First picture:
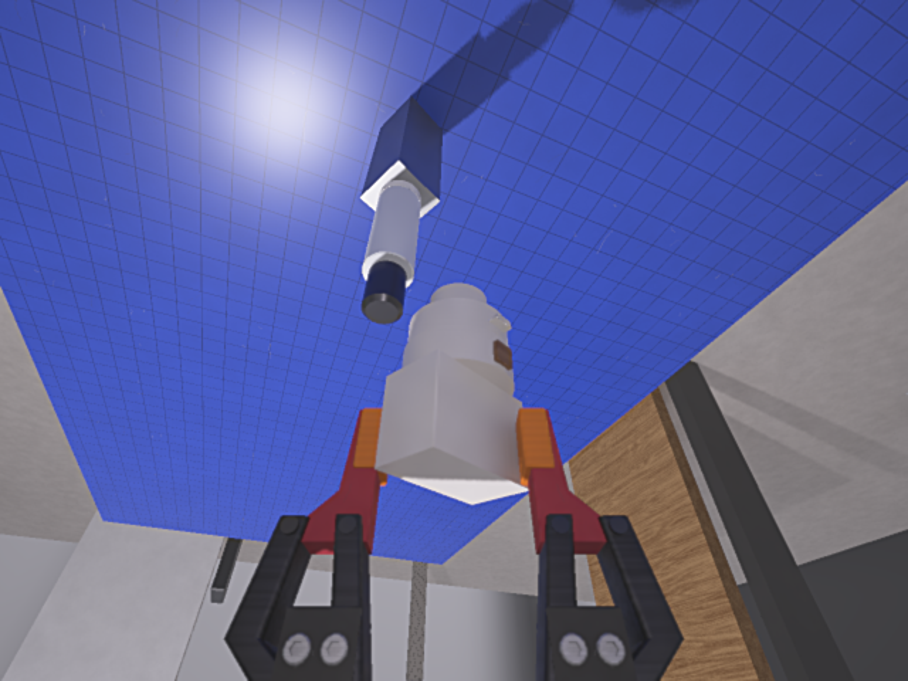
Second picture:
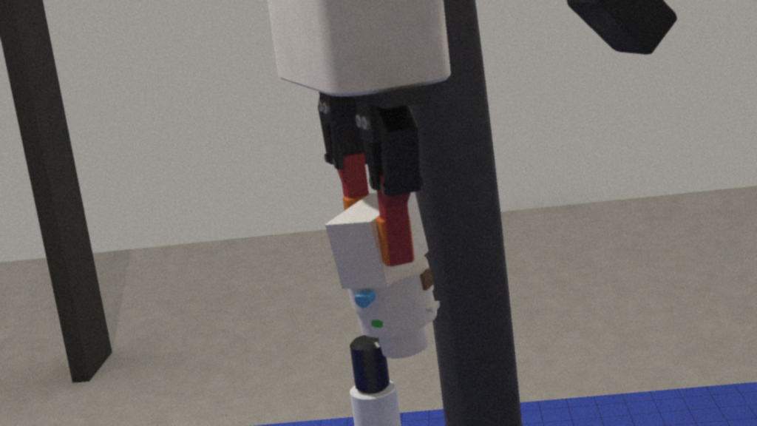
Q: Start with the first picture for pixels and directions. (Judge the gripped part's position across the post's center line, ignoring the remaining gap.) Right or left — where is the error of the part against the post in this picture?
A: Right

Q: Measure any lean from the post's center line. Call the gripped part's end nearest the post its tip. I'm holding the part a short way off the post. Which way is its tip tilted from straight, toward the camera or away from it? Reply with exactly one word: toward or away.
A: toward

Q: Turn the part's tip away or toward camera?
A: away

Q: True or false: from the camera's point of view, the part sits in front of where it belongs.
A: True

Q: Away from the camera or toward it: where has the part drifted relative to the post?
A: Toward it

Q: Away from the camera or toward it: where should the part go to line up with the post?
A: Away from it
